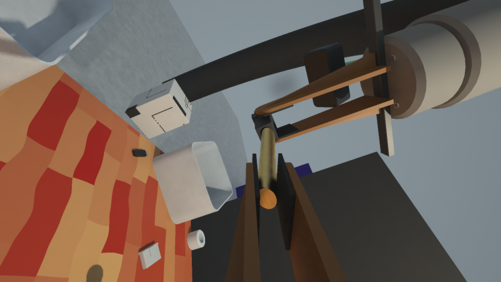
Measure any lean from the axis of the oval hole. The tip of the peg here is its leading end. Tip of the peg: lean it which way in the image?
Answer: Left
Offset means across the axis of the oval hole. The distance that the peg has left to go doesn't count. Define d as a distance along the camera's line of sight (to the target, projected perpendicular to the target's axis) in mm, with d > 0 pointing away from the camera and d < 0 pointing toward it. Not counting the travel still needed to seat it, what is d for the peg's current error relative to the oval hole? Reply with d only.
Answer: -5
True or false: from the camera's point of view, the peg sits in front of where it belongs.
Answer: True
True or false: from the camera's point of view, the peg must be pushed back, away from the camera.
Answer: True
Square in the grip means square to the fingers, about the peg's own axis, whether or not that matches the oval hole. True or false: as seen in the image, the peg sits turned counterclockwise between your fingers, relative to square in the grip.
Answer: True
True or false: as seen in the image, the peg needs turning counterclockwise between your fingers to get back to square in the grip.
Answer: False
